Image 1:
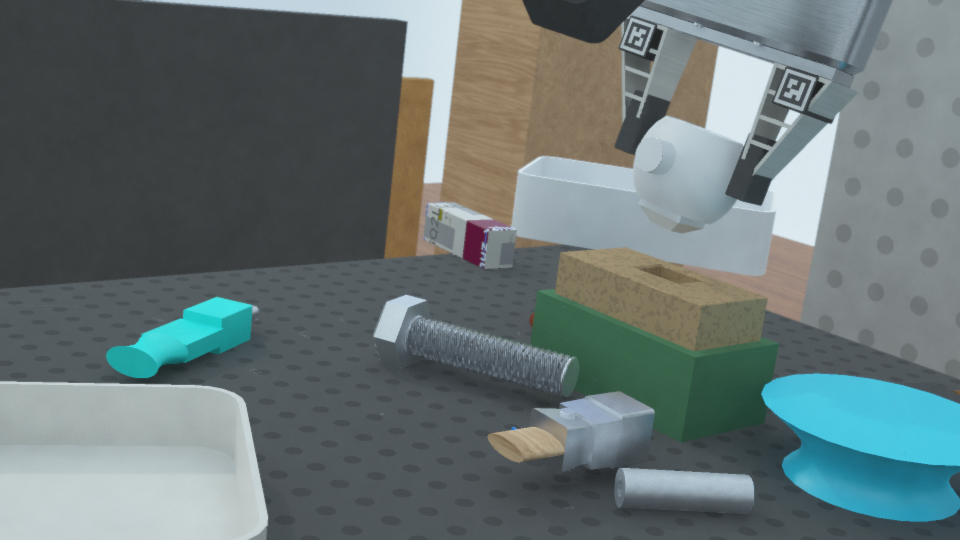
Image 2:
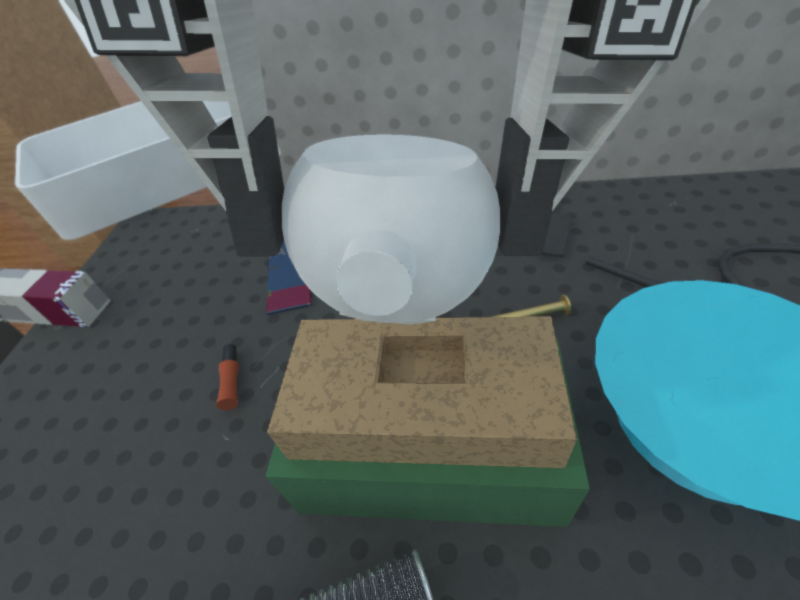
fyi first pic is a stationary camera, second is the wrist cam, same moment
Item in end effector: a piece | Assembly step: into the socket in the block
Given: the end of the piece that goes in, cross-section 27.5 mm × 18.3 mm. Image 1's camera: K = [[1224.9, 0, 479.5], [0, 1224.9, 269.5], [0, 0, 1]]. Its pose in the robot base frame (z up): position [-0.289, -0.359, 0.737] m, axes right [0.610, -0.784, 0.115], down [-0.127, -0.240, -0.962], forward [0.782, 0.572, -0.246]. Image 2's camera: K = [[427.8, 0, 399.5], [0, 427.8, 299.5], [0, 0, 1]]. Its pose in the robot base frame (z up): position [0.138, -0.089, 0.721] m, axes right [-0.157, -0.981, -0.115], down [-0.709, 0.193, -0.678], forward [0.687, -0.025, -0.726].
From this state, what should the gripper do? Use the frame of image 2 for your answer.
Tilt the piece's rear end 8 deg left and 10 deg to the near side, pivoting on its leading end. Shift the piece 7.6 mm right and 3.1 mm to the near side. Then guide it straight in.

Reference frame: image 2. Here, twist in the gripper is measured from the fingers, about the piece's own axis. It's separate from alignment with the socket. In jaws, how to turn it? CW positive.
-7°

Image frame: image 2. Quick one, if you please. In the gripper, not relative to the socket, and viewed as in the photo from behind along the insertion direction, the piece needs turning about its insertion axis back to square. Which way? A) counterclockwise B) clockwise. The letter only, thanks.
A
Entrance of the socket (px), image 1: (669, 273)
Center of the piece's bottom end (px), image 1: (666, 227)
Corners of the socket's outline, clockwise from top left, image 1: (634, 267), (662, 264), (705, 280), (678, 283)
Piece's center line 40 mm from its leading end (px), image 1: (696, 148)
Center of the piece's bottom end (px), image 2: (390, 313)
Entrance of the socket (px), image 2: (421, 356)
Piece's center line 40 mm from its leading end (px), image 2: (390, 190)
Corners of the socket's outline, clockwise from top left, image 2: (383, 334), (463, 333), (464, 381), (377, 380)
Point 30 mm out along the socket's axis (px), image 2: (413, 296)
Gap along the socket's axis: 20.6 mm
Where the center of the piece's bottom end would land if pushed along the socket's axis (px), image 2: (398, 352)
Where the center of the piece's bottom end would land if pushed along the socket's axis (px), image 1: (659, 268)
